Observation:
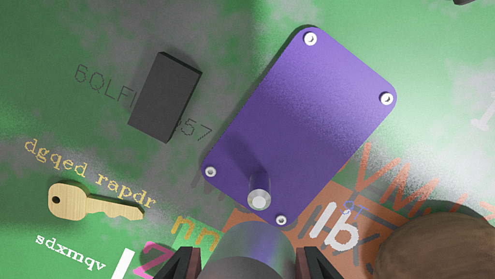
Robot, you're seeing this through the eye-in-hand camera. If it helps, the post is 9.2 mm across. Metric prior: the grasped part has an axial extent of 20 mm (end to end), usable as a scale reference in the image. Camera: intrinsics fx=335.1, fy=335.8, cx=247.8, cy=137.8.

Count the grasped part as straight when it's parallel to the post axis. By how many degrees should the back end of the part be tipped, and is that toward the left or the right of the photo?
6°, toward the right.

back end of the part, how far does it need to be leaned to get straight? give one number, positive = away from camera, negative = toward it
+11°

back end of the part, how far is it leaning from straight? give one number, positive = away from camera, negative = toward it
-11°

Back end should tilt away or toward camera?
away

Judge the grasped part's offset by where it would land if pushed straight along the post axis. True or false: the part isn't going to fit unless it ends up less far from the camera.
False
